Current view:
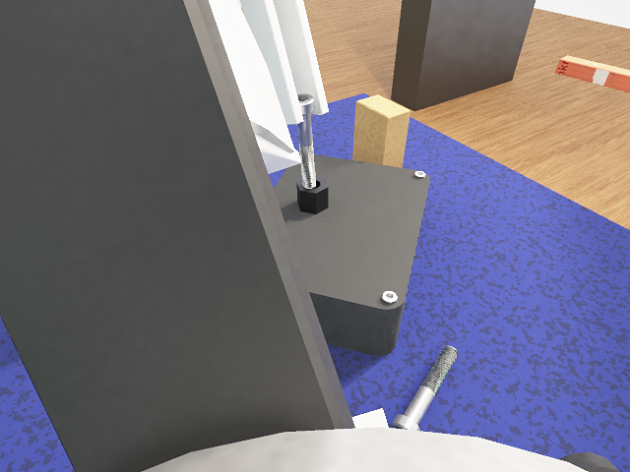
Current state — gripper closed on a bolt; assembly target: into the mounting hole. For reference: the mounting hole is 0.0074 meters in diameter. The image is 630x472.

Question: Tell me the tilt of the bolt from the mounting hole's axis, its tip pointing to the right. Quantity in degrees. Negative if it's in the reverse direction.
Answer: +3
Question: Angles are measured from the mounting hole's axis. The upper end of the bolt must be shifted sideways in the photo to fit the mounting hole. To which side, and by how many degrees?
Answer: Right, 3°
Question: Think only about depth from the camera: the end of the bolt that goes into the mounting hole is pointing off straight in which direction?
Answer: Away from the camera
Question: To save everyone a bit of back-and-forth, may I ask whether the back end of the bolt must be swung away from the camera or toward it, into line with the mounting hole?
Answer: Away
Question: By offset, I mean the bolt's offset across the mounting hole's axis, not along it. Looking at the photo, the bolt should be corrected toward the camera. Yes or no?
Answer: No
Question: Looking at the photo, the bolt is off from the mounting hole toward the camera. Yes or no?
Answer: Yes
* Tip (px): [309, 185]
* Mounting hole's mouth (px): [312, 184]
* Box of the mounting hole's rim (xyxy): [304, 179, 320, 188]
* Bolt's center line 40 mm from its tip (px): [302, 99]
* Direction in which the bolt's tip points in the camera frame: [0.06, 0.73, 0.69]
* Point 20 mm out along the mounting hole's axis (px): [312, 143]
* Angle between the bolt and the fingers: 22 degrees
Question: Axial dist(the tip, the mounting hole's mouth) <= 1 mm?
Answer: Yes
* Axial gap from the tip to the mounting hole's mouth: 0.3 mm
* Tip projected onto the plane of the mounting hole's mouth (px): [309, 185]
